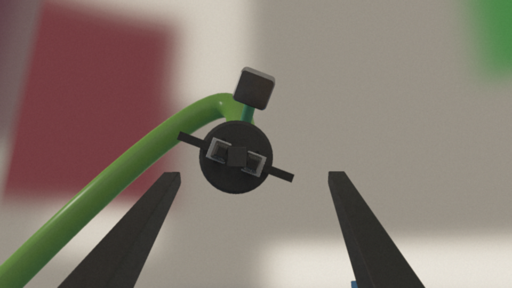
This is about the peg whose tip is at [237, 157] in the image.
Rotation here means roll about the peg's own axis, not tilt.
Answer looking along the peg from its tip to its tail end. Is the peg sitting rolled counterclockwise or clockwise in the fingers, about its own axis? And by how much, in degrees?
20 deg counterclockwise
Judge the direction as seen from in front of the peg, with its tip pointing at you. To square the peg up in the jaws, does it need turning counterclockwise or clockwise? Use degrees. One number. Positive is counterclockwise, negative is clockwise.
-20
